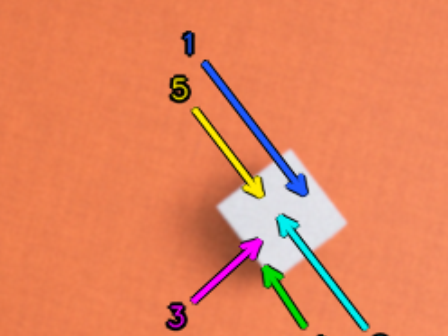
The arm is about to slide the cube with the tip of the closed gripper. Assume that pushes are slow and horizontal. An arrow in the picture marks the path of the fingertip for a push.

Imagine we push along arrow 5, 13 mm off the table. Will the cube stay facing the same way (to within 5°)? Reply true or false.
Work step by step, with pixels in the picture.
The push goes from (195, 110) to (260, 194).
In the picture, it goes mostly down.
The center of mass is at (281, 219).
The push's line passes through the center of mass.
Pushing down, through the center of mass, slides it with almost no turn.
Answer: true
